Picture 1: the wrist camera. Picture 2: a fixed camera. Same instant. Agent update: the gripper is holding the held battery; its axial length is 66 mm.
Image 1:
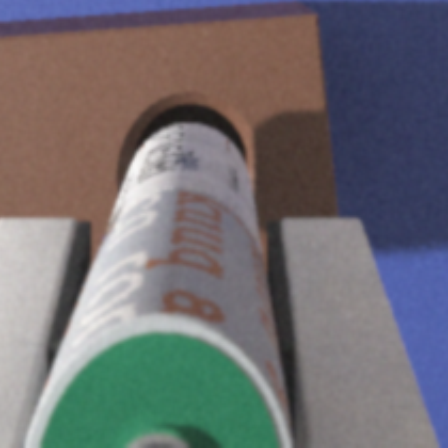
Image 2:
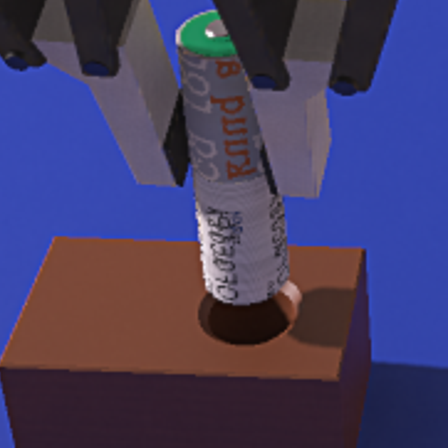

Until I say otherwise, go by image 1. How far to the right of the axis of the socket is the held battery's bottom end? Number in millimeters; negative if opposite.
0
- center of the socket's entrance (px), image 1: (189, 173)
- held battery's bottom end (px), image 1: (188, 194)
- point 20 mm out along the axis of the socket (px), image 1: (185, 215)
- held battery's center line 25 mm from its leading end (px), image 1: (181, 258)
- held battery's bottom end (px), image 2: (247, 275)
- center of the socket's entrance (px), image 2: (250, 308)
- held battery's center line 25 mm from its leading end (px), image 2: (238, 187)
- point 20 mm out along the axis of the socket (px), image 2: (243, 240)
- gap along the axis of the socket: 10 mm
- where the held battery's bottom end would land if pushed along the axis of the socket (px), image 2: (250, 309)
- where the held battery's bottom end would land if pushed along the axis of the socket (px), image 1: (190, 175)
